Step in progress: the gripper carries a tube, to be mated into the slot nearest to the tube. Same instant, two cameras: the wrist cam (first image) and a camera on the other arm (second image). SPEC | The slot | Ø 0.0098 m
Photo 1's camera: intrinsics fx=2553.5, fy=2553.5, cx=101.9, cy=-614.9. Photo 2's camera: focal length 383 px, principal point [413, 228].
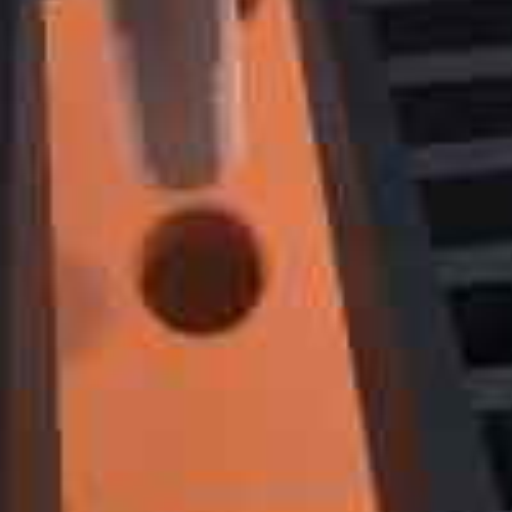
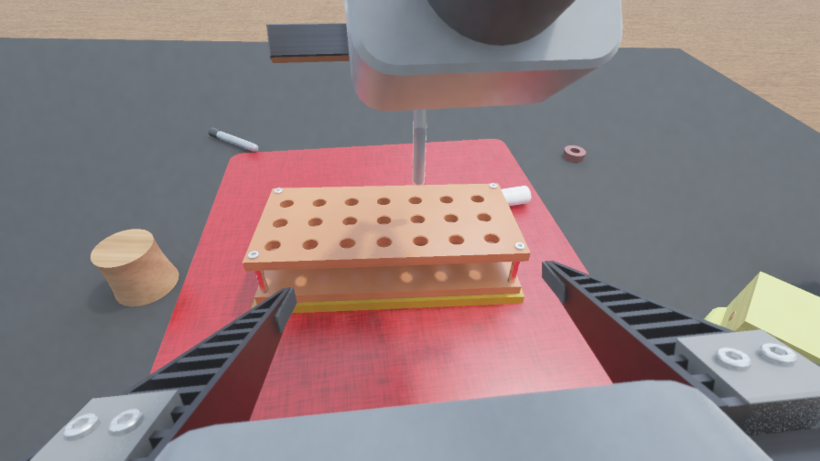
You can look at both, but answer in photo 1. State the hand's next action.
It's lined up and straight, so push it straight in.
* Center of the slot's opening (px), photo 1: [199, 268]
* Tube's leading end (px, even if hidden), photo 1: [185, 160]
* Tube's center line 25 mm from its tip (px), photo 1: [170, 31]
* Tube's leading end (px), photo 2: [418, 185]
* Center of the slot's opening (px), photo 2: [417, 218]
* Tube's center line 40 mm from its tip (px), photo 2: [419, 126]
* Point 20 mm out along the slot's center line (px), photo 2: [418, 194]
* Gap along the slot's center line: 27 mm
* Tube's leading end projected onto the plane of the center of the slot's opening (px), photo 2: [417, 219]
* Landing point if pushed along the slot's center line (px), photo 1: [196, 271]
